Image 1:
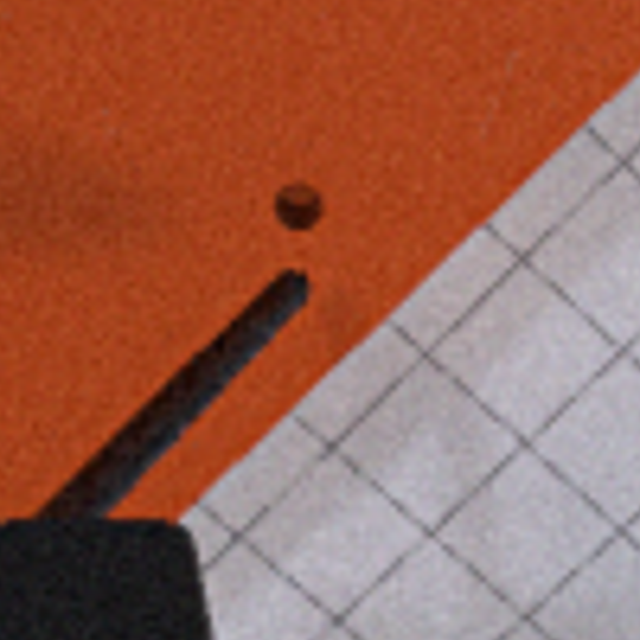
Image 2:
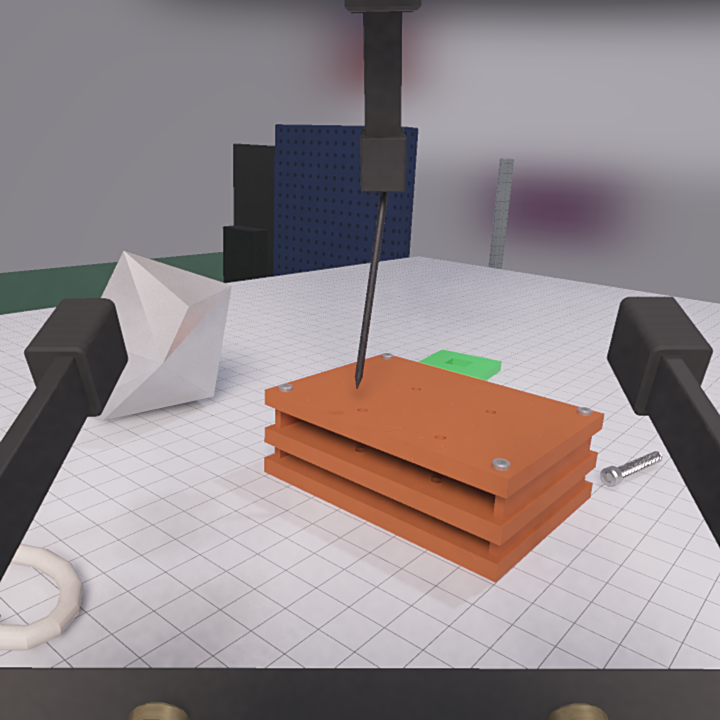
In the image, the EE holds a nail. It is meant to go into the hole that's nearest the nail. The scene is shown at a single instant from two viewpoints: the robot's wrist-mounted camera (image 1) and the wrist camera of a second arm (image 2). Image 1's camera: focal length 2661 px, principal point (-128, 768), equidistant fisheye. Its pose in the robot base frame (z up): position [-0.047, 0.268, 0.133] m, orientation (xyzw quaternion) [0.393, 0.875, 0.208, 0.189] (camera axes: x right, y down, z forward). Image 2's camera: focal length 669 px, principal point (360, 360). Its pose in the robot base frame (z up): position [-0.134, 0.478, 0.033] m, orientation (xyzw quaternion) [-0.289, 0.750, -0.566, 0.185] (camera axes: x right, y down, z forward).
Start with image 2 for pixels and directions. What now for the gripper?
Swing the nail's tail end 5.0° to the left and 12.6° toward the viewer, pivoting on its tip. Shift the nail 2.3 mm to the right and 0.8 mm away from the viewer. Then guide it straight in.

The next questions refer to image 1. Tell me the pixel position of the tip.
(304, 274)

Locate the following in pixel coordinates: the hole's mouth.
(298, 206)

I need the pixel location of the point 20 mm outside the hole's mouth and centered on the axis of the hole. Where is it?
(291, 304)

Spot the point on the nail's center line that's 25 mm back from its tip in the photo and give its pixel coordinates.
(210, 371)

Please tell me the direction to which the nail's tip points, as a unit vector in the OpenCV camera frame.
[0.38, -0.41, 0.83]

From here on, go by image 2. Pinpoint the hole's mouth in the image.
(362, 410)

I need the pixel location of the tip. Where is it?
(356, 389)

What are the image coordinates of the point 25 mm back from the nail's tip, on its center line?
(367, 317)

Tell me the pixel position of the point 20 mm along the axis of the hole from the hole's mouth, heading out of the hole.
(365, 355)

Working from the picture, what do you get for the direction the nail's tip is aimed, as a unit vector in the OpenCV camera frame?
[-0.14, 0.99, 0.08]

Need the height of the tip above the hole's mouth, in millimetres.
7.9

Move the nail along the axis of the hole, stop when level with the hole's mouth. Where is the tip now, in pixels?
(355, 410)

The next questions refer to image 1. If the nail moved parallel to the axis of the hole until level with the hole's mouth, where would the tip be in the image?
(307, 237)
